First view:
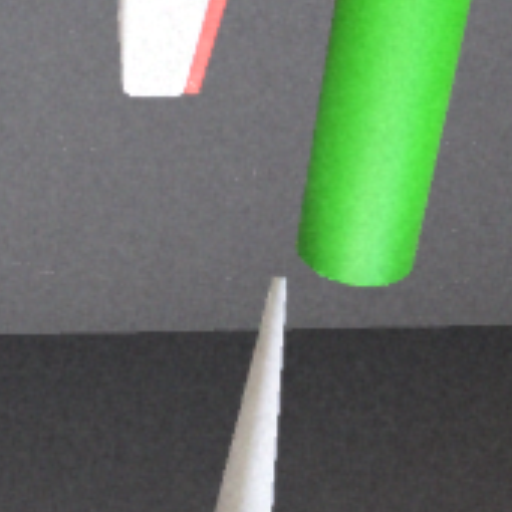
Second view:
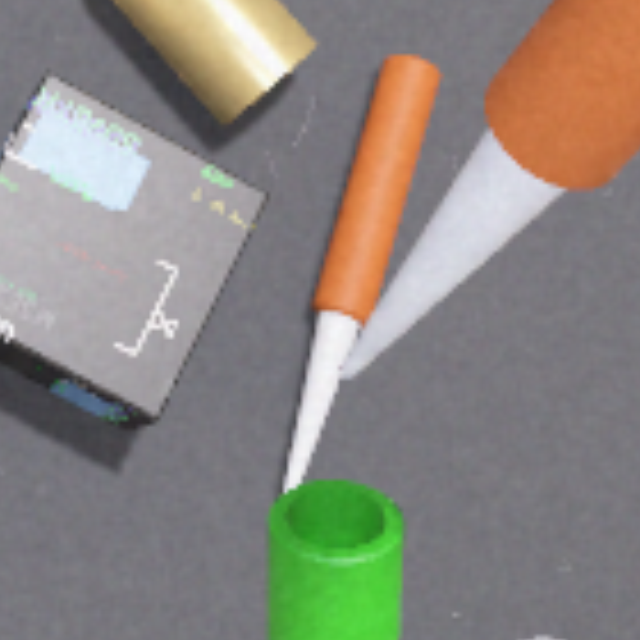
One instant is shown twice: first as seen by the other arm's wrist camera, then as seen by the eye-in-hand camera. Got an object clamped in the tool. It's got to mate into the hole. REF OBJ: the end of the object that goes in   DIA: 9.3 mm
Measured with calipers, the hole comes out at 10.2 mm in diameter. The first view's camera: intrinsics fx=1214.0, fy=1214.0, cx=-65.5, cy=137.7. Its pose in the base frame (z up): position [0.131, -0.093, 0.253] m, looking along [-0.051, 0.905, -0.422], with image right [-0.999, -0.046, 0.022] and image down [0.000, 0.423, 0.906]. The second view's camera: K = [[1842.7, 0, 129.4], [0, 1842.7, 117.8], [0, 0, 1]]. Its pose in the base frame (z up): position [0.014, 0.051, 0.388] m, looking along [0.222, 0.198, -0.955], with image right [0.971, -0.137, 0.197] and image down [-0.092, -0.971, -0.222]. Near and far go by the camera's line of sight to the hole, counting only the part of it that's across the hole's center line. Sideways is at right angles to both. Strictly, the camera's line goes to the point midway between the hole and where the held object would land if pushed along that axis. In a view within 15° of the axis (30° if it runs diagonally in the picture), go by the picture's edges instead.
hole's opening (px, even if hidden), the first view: (353, 255)
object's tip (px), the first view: (279, 277)
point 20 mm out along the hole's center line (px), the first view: (328, 383)
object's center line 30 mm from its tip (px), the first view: (245, 502)
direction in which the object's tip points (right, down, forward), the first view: [0.17, -0.98, 0.07]
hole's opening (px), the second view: (336, 517)
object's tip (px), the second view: (347, 370)
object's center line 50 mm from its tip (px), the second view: (581, 93)
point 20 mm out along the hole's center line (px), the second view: (341, 349)
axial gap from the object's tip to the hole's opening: 10 mm
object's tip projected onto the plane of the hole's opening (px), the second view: (344, 453)
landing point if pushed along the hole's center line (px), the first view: (290, 212)

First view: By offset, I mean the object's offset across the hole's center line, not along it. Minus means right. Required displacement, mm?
-8 mm

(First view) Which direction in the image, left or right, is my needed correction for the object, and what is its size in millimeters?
Right, 8 mm

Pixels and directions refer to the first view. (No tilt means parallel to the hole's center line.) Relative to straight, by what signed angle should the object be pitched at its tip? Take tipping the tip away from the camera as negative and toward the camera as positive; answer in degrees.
+33.9°

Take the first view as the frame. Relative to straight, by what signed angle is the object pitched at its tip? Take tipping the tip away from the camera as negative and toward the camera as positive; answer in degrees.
-33.9°

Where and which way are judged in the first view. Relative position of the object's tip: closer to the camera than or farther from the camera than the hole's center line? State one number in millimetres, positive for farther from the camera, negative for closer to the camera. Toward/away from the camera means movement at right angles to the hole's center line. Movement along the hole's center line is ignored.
+8

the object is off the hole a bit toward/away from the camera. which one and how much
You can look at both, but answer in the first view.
away, 8 mm
